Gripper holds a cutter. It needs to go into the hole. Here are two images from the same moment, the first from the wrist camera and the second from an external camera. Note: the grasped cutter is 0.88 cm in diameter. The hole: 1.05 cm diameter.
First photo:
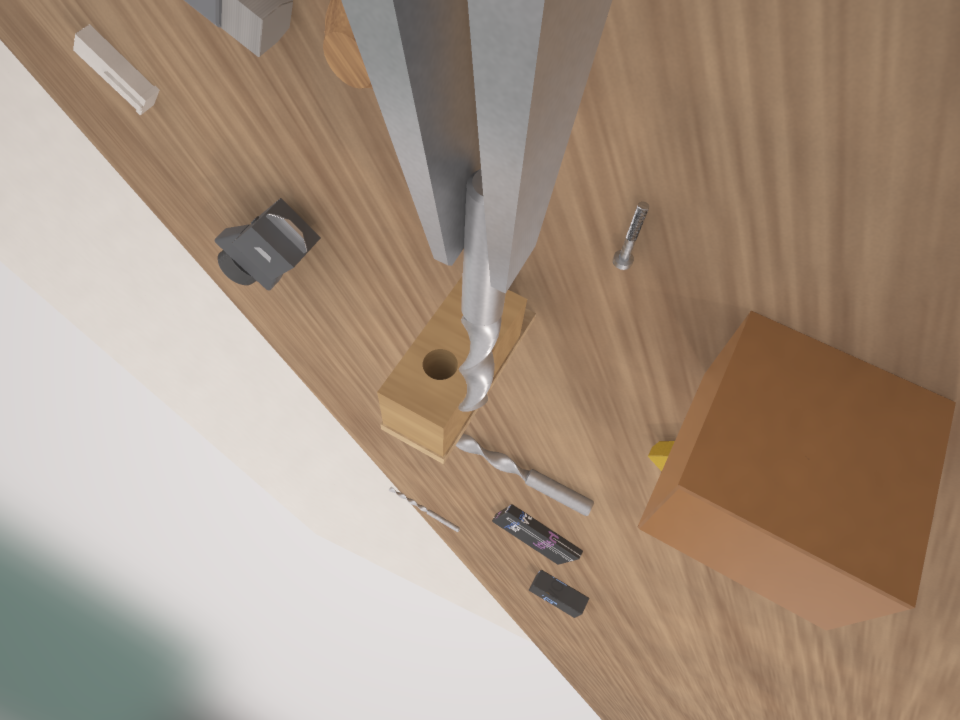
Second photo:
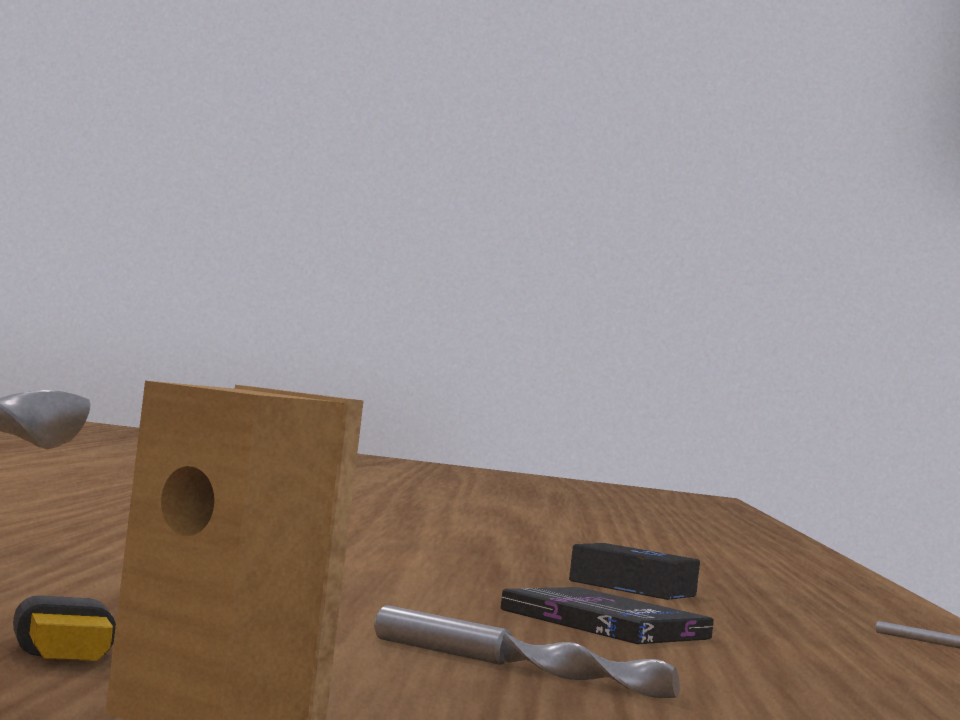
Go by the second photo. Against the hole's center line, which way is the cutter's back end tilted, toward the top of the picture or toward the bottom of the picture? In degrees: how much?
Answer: 0°

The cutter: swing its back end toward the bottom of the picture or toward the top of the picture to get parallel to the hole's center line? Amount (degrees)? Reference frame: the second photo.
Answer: 0°

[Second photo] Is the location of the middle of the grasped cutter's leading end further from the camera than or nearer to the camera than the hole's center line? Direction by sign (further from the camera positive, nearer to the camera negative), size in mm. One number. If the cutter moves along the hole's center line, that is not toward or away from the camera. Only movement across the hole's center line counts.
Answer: +15.3

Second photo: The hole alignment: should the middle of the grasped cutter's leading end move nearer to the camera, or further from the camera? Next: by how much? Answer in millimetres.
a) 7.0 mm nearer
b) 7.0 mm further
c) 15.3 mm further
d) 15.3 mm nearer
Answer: d
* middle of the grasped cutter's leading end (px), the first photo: (473, 403)
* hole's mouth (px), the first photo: (440, 364)
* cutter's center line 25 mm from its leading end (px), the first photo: (477, 357)
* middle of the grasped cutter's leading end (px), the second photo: (73, 421)
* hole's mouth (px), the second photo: (187, 501)
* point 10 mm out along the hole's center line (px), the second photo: (141, 501)
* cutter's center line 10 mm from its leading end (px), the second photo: (23, 418)
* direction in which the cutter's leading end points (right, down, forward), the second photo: [0.50, 0.07, 0.86]
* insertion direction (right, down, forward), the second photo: [0.51, 0.07, 0.86]
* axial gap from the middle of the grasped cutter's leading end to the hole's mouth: 8.8 mm
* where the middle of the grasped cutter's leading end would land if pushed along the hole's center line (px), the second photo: (115, 423)
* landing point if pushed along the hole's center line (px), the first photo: (472, 416)

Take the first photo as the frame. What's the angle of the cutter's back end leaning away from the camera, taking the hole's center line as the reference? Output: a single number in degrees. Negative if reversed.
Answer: 0

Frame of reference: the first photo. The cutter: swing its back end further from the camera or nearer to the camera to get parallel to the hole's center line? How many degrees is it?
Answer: 0°
